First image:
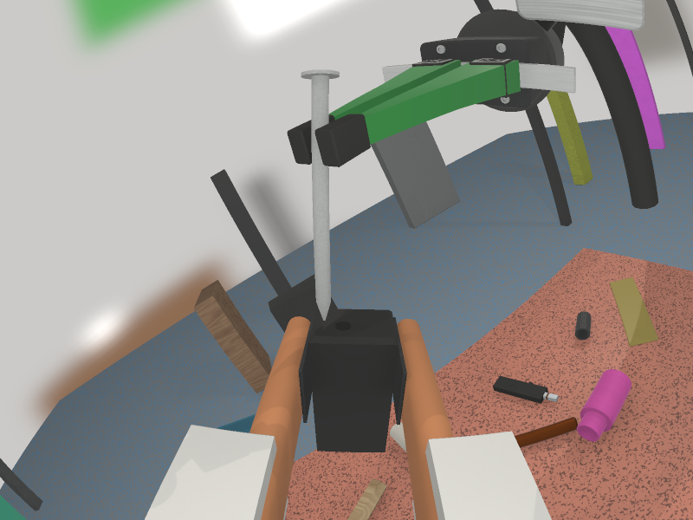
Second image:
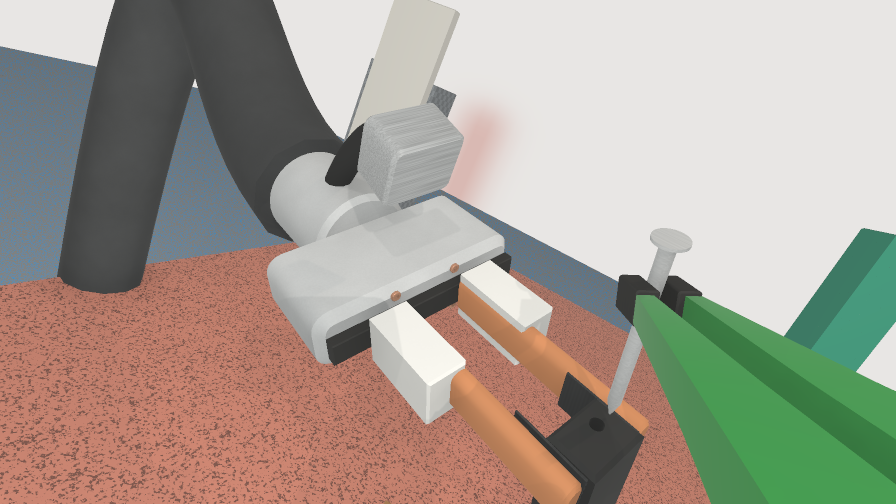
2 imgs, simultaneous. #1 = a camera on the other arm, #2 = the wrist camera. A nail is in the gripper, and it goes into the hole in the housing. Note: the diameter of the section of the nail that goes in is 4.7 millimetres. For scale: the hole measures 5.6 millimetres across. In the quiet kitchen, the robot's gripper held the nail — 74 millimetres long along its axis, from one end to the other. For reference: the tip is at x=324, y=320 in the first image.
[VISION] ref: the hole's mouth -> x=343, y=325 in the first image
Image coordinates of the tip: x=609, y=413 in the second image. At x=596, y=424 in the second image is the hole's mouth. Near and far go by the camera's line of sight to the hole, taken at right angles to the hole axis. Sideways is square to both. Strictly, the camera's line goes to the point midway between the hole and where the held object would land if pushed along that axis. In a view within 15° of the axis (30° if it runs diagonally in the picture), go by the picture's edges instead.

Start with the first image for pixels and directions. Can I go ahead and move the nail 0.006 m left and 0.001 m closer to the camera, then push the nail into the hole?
Not yet. That move goes the wrong way. Move the nail 0.006 m right and 0.001 m closer to the camera. Then slide it straight in.
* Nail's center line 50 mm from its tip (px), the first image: x=320, y=159
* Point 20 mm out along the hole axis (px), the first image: x=343, y=268
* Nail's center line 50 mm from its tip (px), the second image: x=647, y=307
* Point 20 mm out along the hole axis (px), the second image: x=608, y=387
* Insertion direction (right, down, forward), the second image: [-0.01, 0.81, 0.58]
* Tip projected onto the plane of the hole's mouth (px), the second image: x=608, y=416
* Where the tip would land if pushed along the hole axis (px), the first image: x=324, y=324
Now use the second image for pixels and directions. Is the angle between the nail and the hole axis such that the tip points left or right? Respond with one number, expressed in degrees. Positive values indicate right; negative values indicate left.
-0.2
